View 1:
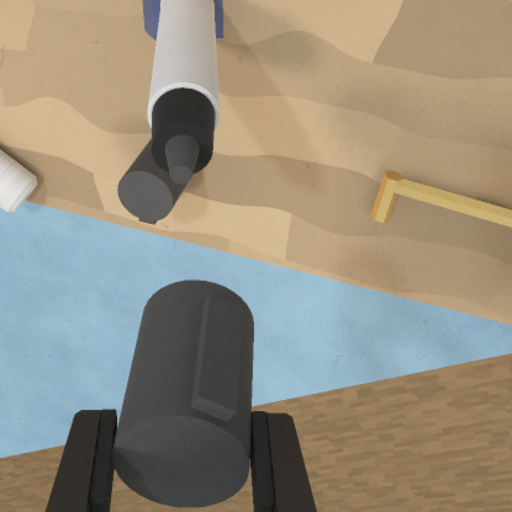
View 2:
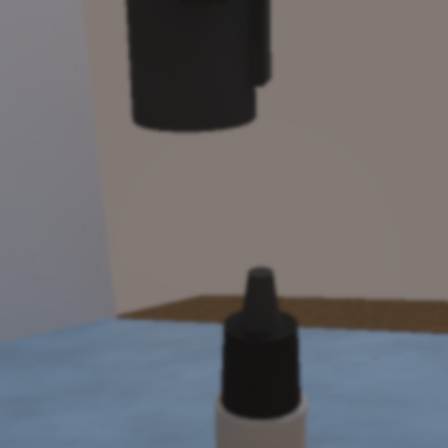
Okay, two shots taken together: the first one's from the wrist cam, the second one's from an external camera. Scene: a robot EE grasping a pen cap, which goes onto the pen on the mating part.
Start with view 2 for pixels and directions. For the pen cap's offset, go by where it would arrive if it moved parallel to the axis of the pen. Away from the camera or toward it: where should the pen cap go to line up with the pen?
Away from it

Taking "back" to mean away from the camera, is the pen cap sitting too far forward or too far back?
too far forward

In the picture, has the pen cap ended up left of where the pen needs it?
Yes

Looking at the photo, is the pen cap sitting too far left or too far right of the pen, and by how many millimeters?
Too far left, 11.0 mm

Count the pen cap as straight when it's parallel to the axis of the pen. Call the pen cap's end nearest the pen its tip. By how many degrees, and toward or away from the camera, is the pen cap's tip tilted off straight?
5 degrees, toward the camera.

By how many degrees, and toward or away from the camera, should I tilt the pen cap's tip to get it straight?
5 degrees, away from the camera.

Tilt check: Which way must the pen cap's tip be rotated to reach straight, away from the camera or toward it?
The tip must be rotated 5° away from the camera.
